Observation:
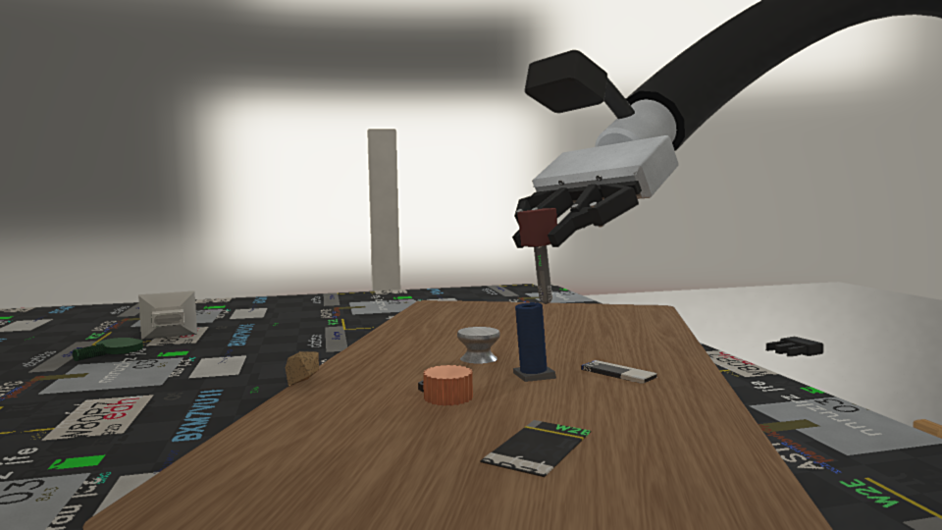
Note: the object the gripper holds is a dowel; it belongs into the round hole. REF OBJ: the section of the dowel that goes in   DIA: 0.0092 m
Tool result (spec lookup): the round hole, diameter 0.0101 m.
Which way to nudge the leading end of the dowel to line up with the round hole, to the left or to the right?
Left
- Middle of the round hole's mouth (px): (528, 305)
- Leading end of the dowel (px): (546, 303)
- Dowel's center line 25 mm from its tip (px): (542, 268)
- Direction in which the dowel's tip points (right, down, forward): [0.12, 0.99, 0.11]
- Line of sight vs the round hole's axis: 78 degrees
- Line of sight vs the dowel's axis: 80 degrees
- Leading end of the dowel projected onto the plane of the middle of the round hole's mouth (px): (546, 304)
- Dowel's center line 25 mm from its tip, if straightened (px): (543, 268)
